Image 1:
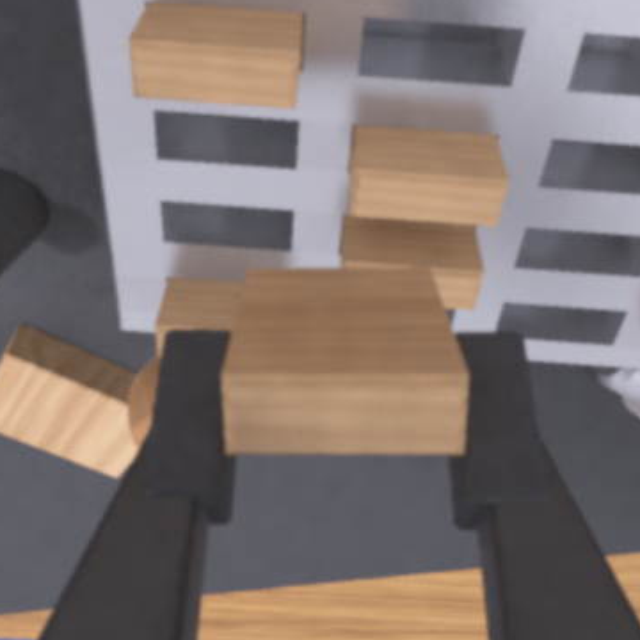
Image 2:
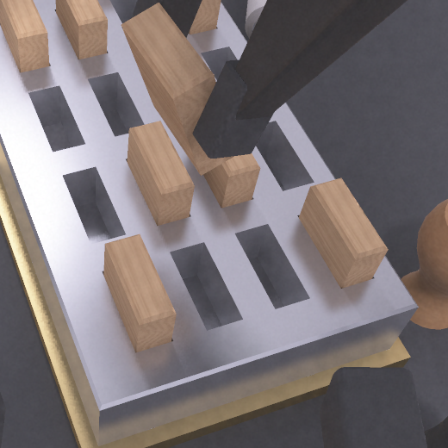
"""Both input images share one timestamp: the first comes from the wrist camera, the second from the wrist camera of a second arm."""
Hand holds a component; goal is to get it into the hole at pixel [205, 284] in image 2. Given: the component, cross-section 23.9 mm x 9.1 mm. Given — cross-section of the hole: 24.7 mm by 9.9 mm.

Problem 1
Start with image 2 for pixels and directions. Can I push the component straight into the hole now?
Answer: No. Tilt the component's tail end 16 degrees to the right and 10 degrees away from the viewer, pivoting on its leading end. Roll it 5 degrees clockwise, as seen from its tail end. Move the component 10 mm to the right and 17 mm toward the viewer. Then guide it straight in.
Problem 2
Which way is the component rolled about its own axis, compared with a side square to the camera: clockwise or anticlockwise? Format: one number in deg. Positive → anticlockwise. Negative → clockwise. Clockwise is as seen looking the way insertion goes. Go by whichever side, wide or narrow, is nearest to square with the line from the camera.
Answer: 13
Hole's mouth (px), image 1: (226, 140)
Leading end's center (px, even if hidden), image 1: (338, 296)
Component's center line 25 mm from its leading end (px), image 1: (343, 394)
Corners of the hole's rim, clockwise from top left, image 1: (153, 109), (299, 120), (296, 169), (156, 159)
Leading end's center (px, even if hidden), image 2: (194, 131)
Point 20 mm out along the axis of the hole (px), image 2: (215, 239)
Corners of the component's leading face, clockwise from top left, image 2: (159, 108), (186, 93), (231, 156), (203, 173)
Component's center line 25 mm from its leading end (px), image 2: (170, 61)
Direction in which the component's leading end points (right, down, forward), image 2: [0.28, 0.43, 0.86]
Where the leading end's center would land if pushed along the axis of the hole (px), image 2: (179, 224)
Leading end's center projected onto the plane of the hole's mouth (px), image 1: (341, 153)
